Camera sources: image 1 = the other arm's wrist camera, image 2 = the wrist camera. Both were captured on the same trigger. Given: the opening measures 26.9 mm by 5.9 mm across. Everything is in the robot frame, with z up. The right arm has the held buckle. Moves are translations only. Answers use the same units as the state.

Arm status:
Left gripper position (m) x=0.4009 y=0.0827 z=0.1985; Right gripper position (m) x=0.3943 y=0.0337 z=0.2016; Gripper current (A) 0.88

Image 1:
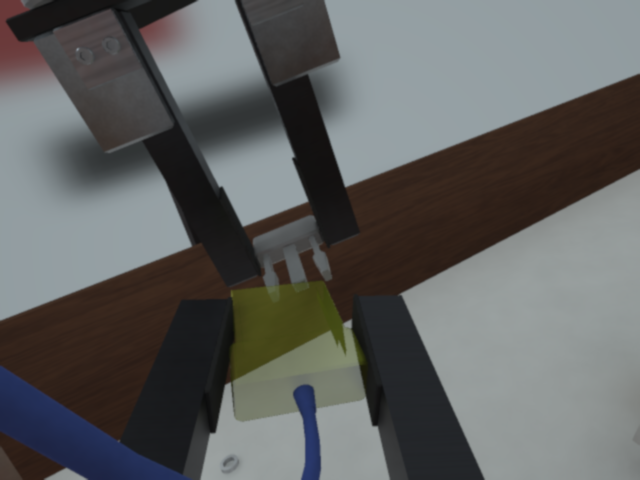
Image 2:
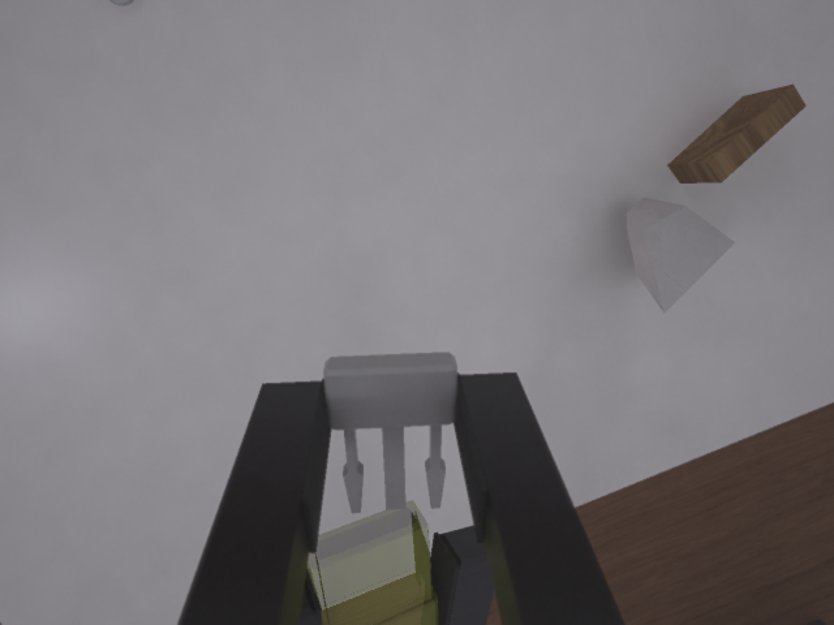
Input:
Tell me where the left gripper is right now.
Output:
x=0.4009 y=0.0827 z=0.1985
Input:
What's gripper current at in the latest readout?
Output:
0.88 A
